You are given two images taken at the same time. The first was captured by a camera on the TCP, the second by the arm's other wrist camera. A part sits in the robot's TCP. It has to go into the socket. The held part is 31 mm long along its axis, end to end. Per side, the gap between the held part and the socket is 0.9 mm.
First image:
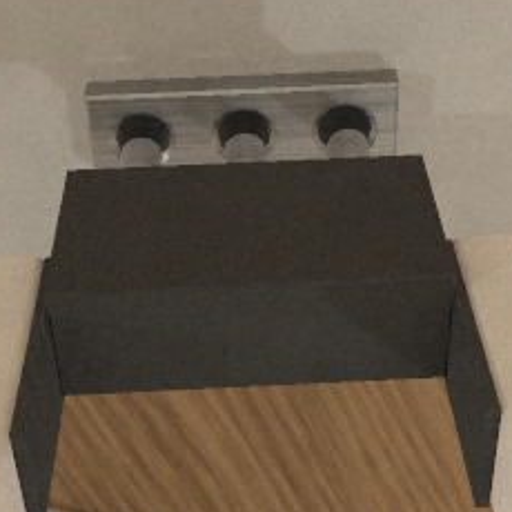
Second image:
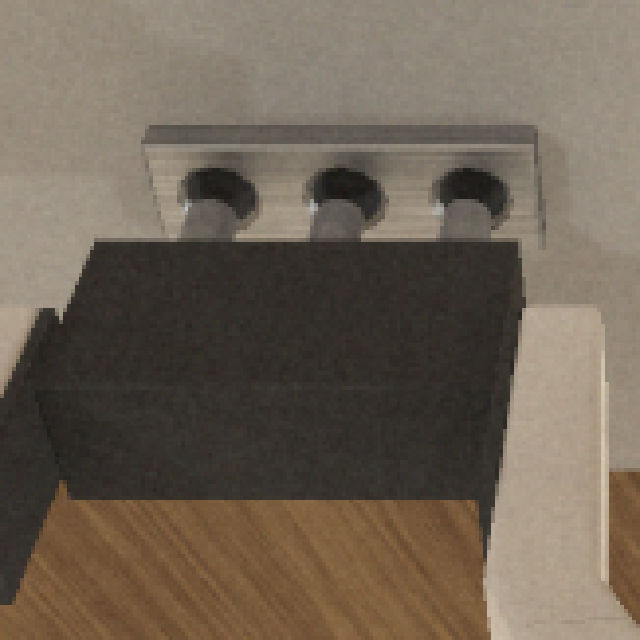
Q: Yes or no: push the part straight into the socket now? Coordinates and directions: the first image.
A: Yes. It's lined up and straight, so push it straight in.
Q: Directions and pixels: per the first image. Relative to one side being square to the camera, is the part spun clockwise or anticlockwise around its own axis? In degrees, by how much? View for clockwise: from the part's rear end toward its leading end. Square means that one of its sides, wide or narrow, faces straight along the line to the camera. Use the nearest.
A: 0°
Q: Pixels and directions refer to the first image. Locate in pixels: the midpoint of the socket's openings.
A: (244, 136)
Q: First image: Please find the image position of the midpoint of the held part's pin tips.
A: (244, 150)
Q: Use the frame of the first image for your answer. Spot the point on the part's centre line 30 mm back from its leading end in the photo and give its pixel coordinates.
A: (252, 331)
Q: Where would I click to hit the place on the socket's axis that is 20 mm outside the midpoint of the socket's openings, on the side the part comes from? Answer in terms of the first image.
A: (248, 243)
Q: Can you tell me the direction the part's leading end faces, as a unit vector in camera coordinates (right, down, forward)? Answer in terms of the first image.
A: [-0.04, -0.53, 0.84]
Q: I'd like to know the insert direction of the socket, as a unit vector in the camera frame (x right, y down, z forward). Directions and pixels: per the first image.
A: [-0.04, -0.53, 0.84]
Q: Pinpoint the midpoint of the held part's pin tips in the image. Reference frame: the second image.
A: (340, 218)
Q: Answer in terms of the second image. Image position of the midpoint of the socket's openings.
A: (345, 200)
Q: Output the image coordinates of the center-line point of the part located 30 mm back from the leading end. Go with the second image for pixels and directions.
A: (279, 437)
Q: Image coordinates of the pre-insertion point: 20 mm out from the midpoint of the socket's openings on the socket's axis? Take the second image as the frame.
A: (307, 335)
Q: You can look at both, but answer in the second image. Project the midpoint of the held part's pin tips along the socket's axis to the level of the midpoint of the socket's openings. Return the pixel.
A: (345, 200)
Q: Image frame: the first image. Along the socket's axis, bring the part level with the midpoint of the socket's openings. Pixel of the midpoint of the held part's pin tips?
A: (244, 136)
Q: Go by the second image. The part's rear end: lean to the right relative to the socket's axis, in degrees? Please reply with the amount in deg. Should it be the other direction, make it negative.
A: 0
